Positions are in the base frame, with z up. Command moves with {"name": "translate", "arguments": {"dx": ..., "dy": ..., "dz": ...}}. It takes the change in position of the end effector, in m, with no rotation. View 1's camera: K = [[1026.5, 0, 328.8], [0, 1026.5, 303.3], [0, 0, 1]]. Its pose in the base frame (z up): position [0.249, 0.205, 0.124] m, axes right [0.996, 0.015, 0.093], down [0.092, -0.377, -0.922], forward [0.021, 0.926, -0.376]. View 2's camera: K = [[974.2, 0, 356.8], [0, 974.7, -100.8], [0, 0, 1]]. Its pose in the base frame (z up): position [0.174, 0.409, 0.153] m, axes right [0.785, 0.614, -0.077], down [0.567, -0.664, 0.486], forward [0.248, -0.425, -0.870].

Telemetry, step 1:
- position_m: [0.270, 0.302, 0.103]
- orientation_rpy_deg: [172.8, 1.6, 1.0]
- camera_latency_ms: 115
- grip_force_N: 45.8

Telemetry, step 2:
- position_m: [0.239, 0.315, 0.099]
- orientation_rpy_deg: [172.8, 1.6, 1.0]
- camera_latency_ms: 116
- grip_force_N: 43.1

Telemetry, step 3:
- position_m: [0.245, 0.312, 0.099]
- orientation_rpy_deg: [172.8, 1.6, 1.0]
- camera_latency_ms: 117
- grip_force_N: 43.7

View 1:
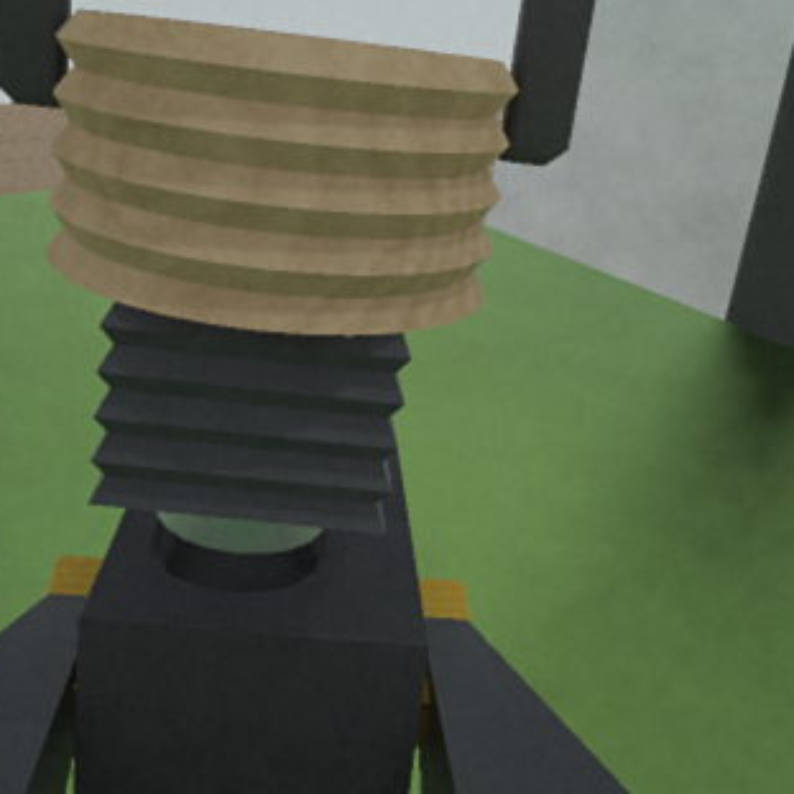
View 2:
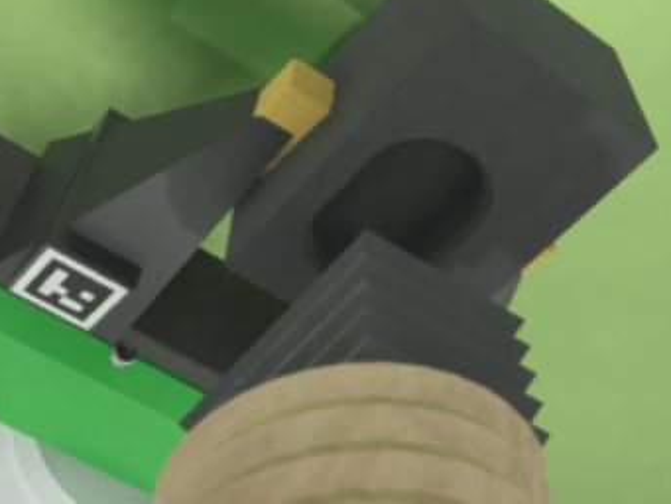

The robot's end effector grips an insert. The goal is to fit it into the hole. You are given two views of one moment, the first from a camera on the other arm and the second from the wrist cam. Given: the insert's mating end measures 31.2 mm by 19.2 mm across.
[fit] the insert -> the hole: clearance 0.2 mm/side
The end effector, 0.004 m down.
{"name": "translate", "arguments": {"dx": 0.000, "dy": 0.000, "dz": -0.004}}
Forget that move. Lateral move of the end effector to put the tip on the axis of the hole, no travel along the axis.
{"name": "translate", "arguments": {"dx": -0.001, "dy": 0.013, "dz": -0.002}}
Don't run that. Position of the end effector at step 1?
[0.270, 0.302, 0.103]
